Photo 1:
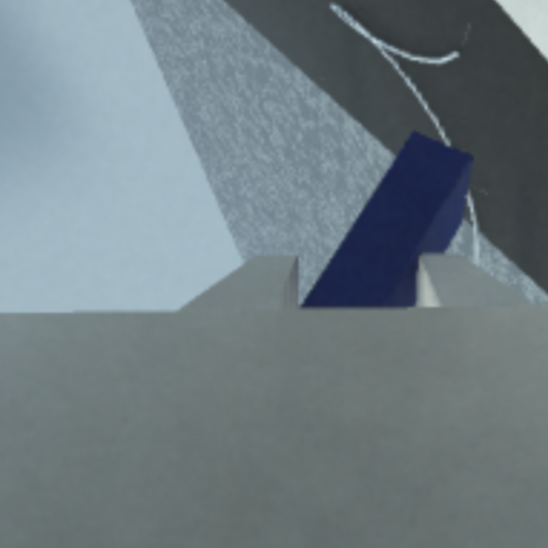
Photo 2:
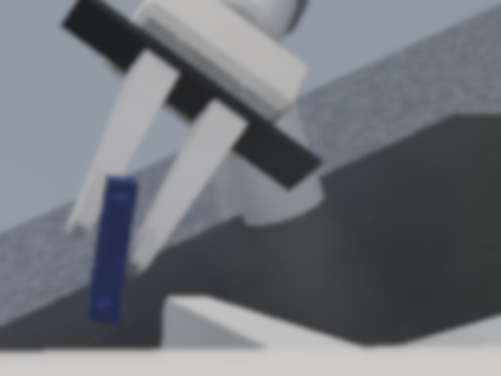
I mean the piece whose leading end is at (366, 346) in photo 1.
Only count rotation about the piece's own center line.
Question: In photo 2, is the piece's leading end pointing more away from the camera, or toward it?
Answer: Toward
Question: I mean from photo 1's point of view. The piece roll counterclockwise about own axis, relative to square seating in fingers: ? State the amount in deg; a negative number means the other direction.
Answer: -29
